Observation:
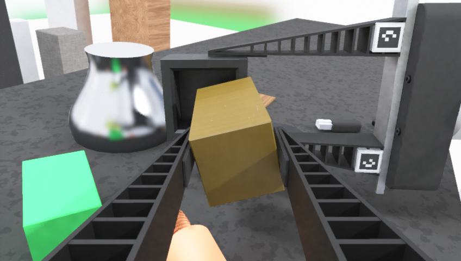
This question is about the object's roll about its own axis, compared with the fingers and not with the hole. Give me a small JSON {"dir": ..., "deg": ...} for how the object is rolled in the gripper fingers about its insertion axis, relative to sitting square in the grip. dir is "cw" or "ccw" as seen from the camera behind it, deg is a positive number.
{"dir": "ccw", "deg": 12}

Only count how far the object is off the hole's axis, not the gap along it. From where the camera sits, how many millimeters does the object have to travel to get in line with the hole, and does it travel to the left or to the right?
16.8 mm, to the left

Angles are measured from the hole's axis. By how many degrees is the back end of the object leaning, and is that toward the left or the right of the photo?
4°, toward the right.

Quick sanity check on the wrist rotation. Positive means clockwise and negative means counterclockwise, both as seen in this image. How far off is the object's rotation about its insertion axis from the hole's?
-13°

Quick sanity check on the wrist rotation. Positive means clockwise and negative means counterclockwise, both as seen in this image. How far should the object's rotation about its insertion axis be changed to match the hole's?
13°

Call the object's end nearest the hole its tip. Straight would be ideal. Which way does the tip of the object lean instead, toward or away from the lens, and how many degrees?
Toward the lens, 2°
